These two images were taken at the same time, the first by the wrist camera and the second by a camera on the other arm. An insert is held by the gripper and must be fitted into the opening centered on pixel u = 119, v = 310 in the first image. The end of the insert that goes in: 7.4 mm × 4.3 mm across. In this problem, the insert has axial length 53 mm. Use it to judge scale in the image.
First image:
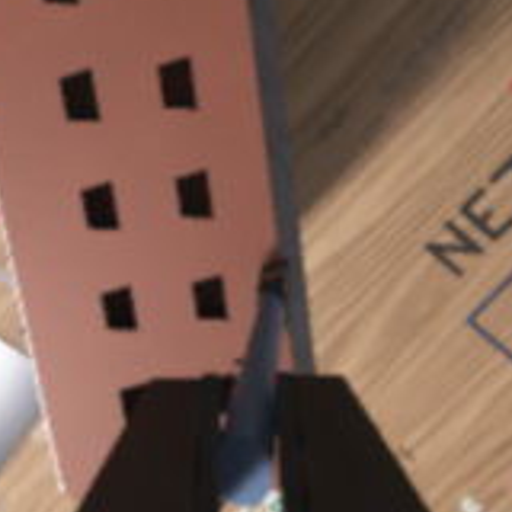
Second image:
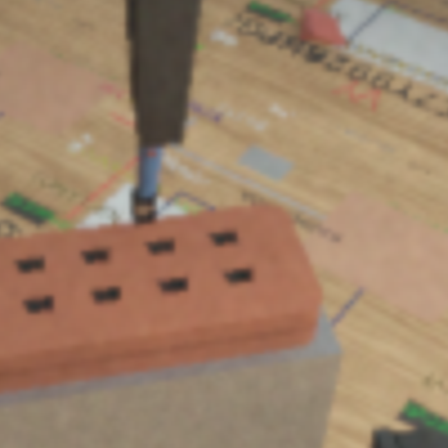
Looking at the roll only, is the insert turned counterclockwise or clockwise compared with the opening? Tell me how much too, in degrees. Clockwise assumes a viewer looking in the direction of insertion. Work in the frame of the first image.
Clockwise, 2 degrees
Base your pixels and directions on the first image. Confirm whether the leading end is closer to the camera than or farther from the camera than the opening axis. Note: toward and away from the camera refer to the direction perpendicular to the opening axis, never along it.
Closer
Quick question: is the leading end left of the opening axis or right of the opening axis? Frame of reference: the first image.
Right
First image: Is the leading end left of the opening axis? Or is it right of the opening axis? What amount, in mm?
Right, 24.9 mm
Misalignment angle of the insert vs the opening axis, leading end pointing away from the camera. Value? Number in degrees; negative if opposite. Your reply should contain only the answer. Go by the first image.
-3
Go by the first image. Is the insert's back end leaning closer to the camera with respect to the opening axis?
No
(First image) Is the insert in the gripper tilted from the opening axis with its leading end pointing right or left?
Right
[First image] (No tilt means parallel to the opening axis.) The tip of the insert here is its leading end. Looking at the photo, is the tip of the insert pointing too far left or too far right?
It's pointing too far right.
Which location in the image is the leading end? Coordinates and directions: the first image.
[277, 277]
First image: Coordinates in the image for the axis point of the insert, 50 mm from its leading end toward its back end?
[245, 458]
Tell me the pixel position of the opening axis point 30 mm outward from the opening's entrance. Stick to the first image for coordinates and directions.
[97, 402]
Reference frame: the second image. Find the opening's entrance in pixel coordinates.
[173, 285]
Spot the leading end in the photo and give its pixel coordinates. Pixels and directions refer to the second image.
[143, 219]
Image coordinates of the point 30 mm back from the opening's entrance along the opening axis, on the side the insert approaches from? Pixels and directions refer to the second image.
[176, 198]
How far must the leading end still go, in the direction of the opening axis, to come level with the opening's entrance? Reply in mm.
0.5 mm
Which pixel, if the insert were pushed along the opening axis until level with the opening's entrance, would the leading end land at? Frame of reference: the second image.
[143, 220]
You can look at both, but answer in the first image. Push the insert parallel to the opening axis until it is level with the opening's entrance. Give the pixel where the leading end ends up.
[277, 276]
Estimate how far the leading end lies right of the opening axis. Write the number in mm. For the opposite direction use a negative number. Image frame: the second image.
-8.4
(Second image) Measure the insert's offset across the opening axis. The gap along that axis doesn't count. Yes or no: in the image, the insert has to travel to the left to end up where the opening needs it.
No
